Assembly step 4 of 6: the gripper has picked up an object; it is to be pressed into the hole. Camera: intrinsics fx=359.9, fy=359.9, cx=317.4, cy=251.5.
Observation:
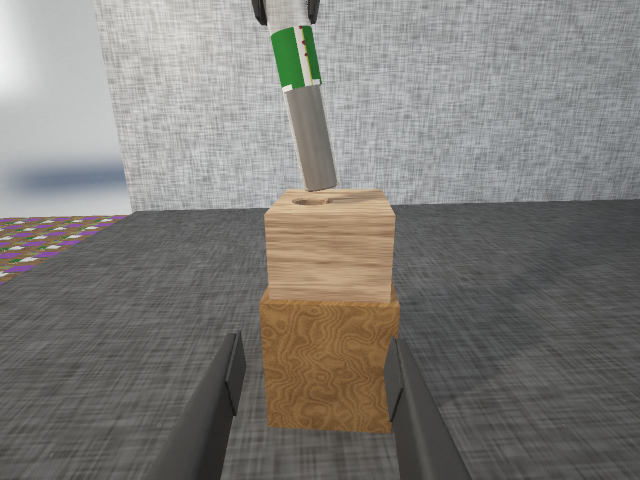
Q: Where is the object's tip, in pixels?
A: (322, 187)
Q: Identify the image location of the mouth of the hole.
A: (312, 201)
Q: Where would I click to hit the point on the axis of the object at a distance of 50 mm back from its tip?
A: (305, 103)
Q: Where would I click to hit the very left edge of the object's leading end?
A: (306, 190)
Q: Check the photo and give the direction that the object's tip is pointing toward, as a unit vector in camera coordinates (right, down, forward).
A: [0.20, 0.92, 0.33]
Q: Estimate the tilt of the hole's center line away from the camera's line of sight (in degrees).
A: 79 deg
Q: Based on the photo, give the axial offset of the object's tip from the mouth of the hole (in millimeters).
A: 10.4 mm
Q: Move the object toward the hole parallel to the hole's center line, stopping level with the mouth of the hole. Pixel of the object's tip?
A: (322, 203)
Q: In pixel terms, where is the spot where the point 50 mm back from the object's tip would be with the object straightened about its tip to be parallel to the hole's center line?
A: (321, 101)
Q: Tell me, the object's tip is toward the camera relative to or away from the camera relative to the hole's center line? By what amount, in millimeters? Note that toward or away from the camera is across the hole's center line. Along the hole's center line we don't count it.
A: Hard to tell from this view: somewhere between 13.0 mm toward and 1.0 mm away. I'd look again from closer, or from another side.
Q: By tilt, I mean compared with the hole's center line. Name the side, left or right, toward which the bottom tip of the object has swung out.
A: right
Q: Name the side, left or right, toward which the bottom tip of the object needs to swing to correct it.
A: left
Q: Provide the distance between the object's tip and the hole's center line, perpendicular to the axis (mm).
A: 10.8 mm
